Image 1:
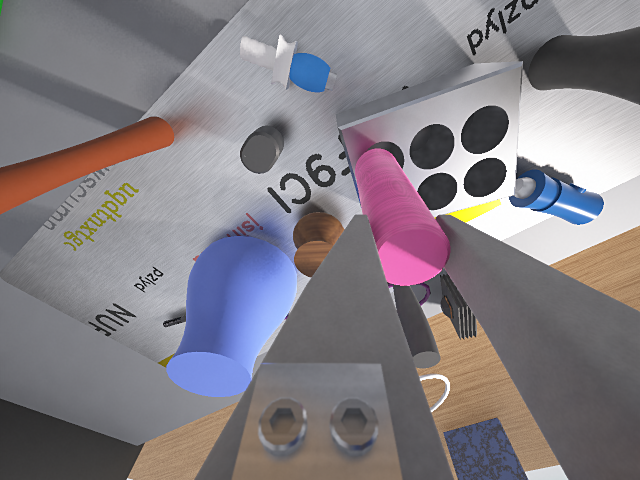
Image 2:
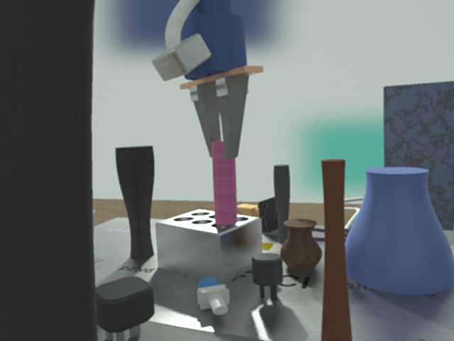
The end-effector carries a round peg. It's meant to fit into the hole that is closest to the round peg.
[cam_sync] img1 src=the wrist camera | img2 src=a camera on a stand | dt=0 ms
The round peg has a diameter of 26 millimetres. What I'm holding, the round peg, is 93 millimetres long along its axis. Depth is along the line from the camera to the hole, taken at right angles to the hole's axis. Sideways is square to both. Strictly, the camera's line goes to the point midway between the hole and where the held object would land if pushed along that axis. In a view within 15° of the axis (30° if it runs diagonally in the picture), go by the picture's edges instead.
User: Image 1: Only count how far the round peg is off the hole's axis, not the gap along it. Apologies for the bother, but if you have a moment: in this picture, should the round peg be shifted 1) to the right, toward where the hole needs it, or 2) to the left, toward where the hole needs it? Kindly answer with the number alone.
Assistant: 1

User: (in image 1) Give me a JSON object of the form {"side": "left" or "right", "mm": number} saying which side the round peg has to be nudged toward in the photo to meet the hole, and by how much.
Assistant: {"side": "right", "mm": 5.4}

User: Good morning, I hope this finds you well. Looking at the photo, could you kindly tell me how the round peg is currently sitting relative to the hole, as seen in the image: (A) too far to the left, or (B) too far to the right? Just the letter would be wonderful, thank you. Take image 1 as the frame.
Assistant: A
